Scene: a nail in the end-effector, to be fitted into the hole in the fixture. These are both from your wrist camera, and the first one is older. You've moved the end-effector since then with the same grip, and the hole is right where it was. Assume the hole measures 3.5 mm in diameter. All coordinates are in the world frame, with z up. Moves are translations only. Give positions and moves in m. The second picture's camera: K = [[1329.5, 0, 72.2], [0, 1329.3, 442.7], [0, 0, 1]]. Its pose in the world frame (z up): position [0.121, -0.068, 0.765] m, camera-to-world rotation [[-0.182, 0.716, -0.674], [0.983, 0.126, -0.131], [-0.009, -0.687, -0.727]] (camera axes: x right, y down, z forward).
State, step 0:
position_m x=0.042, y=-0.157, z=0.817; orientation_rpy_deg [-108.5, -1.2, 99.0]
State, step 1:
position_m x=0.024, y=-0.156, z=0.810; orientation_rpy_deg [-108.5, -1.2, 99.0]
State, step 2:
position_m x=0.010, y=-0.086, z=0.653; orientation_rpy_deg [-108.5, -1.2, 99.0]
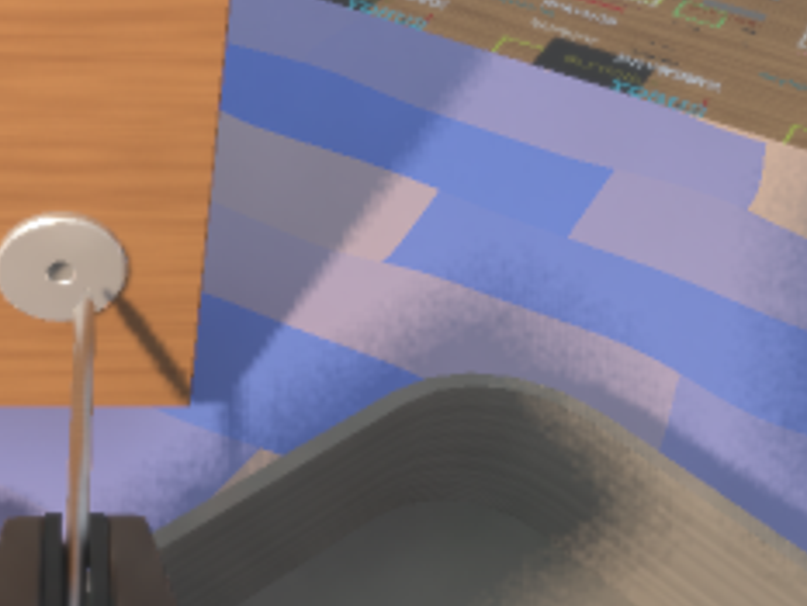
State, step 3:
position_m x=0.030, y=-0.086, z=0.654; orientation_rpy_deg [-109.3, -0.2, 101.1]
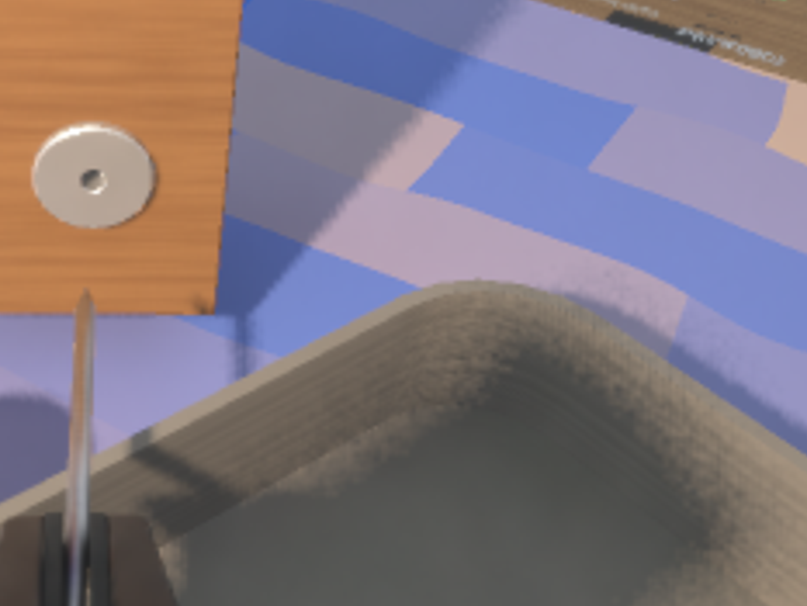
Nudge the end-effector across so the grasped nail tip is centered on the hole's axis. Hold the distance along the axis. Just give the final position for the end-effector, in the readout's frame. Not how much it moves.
x=0.030, y=-0.085, z=0.653
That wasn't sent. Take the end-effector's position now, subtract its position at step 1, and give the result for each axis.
x=0.006, y=0.070, z=-0.156
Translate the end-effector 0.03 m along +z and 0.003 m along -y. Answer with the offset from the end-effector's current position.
x=0.000, y=-0.003, z=0.030
